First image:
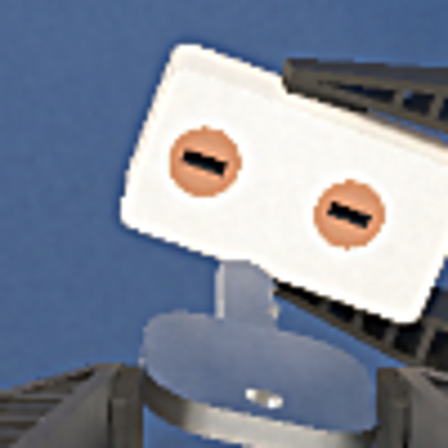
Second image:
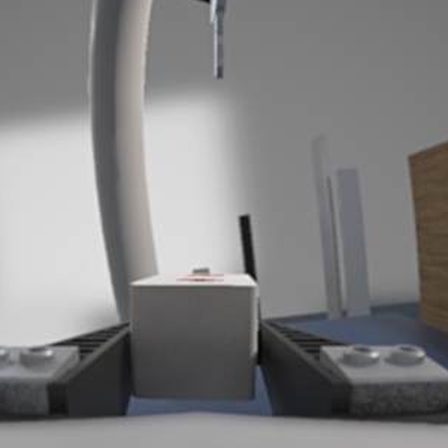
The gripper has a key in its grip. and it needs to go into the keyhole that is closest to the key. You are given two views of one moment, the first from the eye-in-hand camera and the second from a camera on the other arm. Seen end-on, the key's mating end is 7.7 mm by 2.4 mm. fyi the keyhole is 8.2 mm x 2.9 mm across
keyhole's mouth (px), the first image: (204, 162)
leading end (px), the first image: (245, 268)
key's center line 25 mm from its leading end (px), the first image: (253, 336)
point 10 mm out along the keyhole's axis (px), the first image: (204, 176)
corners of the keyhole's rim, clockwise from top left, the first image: (186, 147), (228, 162), (222, 177), (180, 162)
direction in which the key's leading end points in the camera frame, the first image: [-0.06, -0.40, 0.91]
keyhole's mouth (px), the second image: (204, 275)
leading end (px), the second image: (219, 77)
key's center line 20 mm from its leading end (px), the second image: (219, 28)
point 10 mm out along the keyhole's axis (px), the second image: (205, 246)
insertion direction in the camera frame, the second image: [0.00, 0.98, 0.17]
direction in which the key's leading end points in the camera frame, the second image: [0.00, 0.98, 0.17]
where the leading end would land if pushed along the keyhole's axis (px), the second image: (218, 276)
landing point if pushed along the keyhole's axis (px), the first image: (232, 145)

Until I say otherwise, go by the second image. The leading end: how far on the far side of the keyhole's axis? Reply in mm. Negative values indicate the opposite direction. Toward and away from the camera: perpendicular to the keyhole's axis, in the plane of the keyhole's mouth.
-3.8

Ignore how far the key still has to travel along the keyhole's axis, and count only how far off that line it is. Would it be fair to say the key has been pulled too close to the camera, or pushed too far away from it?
pulled

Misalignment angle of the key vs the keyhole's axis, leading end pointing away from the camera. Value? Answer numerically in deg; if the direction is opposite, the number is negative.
0

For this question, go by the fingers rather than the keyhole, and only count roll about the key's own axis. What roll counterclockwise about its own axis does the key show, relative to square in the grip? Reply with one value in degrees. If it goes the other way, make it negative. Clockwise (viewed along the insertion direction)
-14

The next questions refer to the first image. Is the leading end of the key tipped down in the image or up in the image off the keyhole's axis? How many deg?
0°

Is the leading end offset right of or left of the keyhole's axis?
right

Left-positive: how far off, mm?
-5.2 mm
